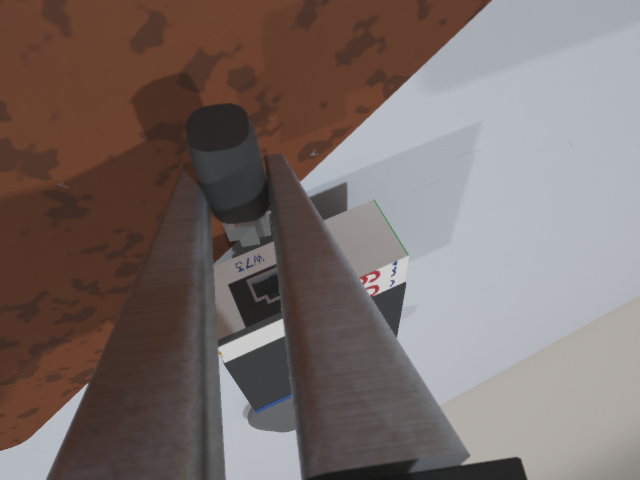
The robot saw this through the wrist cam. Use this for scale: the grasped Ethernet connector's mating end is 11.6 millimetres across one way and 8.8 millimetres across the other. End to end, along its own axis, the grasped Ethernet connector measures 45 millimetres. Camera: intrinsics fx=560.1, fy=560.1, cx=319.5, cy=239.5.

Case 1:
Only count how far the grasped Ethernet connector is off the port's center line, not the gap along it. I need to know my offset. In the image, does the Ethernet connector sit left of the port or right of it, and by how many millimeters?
Left of it, 1 mm

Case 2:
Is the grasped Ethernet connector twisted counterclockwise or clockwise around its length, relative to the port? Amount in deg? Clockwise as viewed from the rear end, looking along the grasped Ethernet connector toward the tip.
clockwise, 16°

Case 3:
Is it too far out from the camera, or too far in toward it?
Too far out from the camera, 3 mm.

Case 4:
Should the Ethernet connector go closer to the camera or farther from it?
Closer

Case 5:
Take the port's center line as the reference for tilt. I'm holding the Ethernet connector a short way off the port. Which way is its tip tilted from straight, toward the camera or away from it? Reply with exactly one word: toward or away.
away

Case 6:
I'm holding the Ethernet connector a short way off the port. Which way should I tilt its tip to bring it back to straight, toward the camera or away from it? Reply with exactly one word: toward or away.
toward

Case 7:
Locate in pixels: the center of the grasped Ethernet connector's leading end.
[249, 228]

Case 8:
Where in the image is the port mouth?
[270, 282]

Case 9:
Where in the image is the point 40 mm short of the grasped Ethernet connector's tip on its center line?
[221, 140]

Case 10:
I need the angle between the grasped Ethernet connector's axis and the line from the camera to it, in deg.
30°

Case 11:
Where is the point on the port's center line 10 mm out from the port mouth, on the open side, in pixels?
[266, 268]

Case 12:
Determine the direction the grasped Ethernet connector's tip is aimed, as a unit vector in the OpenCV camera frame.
[0.04, 0.46, 0.89]

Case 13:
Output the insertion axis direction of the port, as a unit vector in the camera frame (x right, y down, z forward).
[0.06, 0.50, 0.86]

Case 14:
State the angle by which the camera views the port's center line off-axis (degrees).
27°

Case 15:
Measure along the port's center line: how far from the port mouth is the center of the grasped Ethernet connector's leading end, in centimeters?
2.9 cm

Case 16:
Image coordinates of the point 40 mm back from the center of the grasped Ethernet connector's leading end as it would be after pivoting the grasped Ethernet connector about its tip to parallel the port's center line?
[219, 133]

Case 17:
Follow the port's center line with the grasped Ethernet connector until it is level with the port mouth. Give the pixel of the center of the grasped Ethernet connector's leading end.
[264, 274]

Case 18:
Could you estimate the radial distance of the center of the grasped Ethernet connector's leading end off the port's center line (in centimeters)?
0.4 cm
